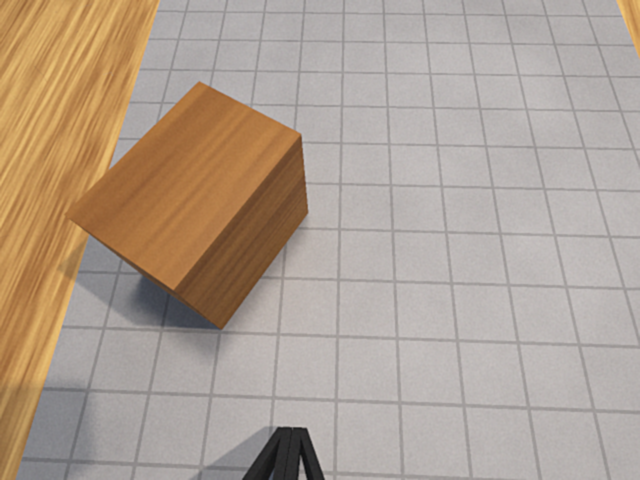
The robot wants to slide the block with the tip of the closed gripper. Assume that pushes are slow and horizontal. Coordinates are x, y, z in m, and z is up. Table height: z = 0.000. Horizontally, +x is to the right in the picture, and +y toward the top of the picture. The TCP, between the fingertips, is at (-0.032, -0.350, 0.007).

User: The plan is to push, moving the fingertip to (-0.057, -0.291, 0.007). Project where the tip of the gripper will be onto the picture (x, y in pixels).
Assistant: (227, 250)

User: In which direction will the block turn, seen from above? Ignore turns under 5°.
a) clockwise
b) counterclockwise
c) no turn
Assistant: a
